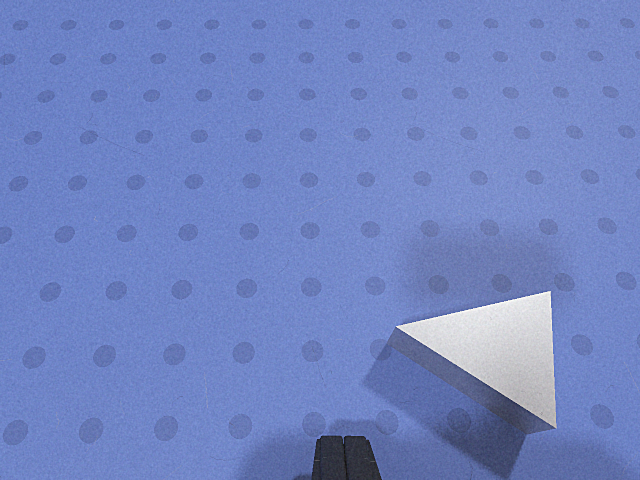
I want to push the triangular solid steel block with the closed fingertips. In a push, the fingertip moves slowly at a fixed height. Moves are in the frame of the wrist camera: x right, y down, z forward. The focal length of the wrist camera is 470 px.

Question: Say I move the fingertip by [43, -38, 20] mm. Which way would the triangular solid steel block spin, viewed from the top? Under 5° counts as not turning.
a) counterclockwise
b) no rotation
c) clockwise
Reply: c

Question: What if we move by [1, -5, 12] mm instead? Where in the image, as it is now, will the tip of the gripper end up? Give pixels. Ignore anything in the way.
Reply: [342, 429]

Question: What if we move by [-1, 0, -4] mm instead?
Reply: [340, 468]

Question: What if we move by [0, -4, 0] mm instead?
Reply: [342, 448]
